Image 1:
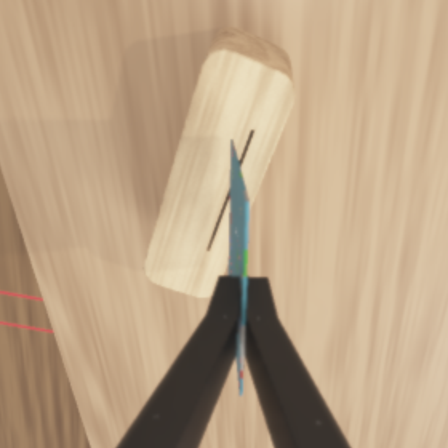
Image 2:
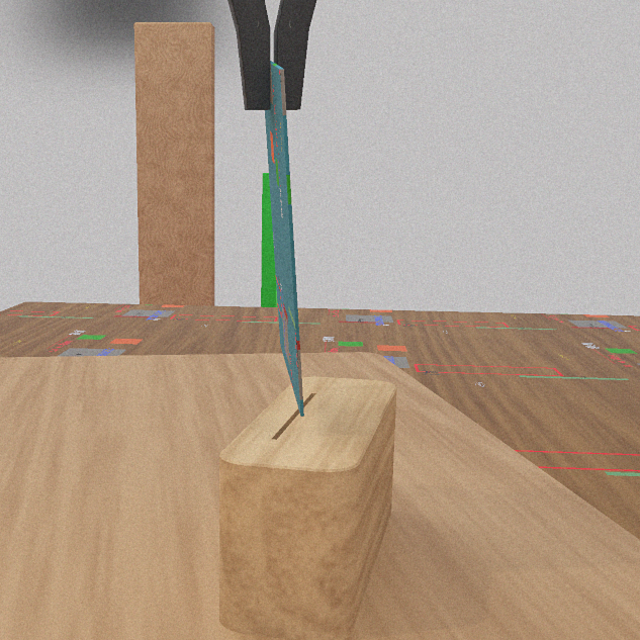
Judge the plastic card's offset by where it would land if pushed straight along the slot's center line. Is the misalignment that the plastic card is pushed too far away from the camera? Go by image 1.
Yes

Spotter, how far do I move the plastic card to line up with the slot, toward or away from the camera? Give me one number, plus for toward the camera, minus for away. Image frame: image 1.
+2.5 mm

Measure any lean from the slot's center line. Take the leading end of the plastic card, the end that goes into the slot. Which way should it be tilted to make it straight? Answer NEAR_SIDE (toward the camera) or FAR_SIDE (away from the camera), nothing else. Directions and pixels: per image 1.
NEAR_SIDE

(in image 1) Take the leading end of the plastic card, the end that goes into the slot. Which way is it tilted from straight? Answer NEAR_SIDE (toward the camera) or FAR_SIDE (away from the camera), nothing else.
FAR_SIDE

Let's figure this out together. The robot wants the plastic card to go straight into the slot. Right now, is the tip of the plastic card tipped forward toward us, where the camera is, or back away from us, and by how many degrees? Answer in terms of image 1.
Back away from us, 10 degrees.

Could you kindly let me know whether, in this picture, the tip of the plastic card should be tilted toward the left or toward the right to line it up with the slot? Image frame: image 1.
The tip should be tilted toward the right.

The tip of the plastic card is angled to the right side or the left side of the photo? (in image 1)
It is angled to the left side.

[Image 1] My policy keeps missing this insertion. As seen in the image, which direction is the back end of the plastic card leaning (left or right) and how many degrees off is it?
Right, 4 degrees

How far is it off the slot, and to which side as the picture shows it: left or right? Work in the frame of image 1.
1.6 mm to the right

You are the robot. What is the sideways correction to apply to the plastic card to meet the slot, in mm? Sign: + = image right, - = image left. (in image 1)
-1.6 mm

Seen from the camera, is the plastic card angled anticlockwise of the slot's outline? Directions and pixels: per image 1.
Yes

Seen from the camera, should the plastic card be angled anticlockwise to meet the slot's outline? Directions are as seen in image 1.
No

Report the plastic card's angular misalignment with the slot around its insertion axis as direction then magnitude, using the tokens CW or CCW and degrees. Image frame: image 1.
CCW 18
